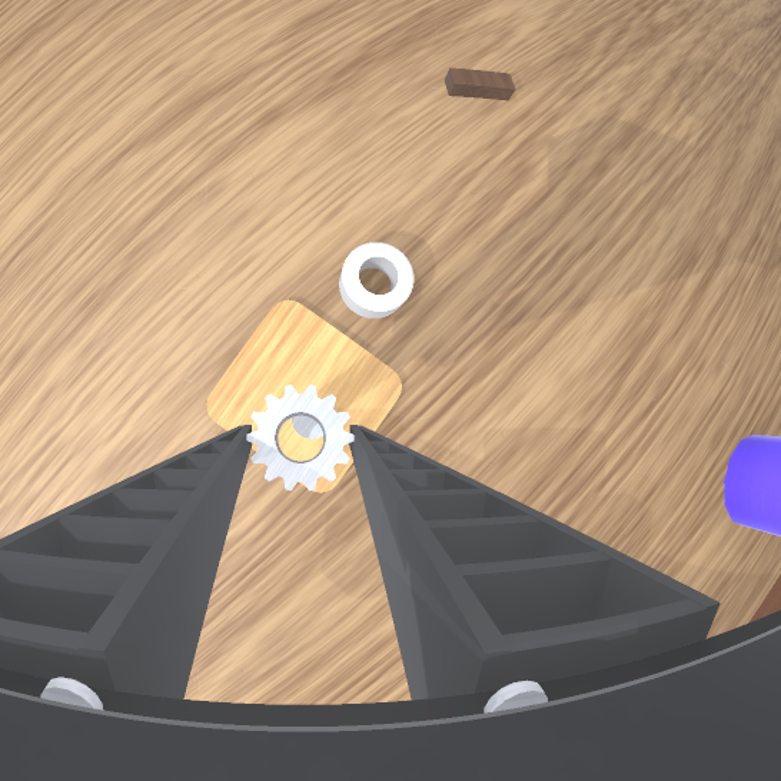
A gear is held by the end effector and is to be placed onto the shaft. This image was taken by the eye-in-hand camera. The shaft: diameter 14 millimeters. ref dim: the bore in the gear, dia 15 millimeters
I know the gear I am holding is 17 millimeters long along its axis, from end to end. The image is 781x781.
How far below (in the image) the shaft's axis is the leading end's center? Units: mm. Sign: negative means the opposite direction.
6.3
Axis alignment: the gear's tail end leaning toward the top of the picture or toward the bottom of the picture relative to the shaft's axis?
up
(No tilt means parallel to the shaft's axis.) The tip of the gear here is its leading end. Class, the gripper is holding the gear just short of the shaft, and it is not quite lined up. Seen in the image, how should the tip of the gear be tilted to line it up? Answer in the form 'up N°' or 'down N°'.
up 4.1°
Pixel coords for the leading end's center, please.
[300, 438]
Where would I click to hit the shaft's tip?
[312, 418]
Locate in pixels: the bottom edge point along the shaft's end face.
[312, 438]
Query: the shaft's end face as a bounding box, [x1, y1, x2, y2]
[291, 398, 332, 438]
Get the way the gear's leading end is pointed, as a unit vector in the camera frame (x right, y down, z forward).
[0.00, 0.04, 1.00]
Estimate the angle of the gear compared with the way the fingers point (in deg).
15.6 deg
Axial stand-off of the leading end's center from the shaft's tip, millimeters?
Can't tell exactly when looking along the axis: about 4 to 21 mm. A look from the side would settle it.
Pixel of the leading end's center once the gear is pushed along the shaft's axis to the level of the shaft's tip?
[300, 437]
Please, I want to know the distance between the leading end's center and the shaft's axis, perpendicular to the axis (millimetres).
7.4 mm
